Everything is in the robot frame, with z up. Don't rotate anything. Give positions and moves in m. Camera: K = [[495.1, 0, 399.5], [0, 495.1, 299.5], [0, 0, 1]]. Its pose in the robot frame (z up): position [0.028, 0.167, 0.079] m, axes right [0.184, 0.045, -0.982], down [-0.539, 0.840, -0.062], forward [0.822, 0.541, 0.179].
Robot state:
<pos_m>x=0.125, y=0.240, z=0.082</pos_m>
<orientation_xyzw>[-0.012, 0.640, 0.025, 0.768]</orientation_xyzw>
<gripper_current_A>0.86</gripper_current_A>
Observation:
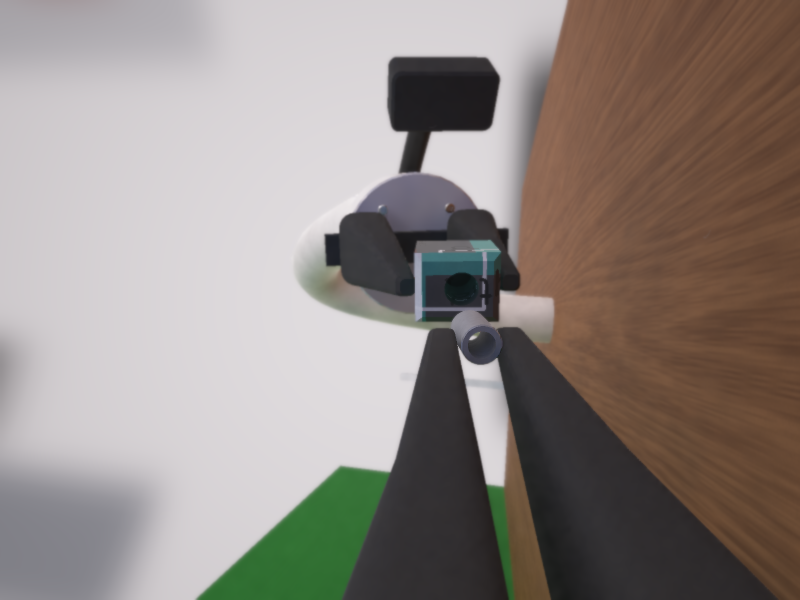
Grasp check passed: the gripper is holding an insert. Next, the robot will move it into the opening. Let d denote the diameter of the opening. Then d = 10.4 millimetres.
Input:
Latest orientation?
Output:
[-0.012, 0.640, 0.025, 0.768]
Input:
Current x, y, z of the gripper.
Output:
x=0.125, y=0.240, z=0.082
